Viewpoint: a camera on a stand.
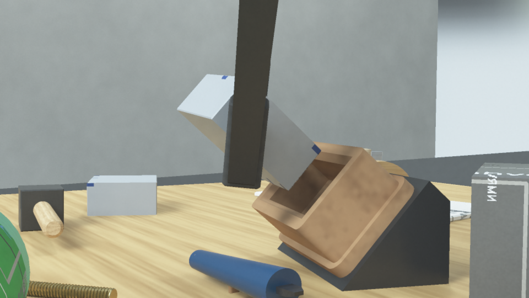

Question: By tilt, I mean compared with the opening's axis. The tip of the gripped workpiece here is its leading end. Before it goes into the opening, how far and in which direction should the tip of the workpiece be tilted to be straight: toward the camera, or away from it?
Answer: 7° toward the camera
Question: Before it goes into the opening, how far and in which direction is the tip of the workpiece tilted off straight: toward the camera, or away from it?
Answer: 7° away from the camera
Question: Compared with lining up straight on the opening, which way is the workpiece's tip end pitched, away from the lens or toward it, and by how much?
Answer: Away from the lens, 7°
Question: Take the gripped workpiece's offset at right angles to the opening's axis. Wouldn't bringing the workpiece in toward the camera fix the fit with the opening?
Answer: Yes
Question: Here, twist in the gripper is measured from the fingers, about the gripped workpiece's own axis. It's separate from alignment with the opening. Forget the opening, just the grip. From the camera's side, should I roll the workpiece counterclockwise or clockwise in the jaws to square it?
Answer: clockwise
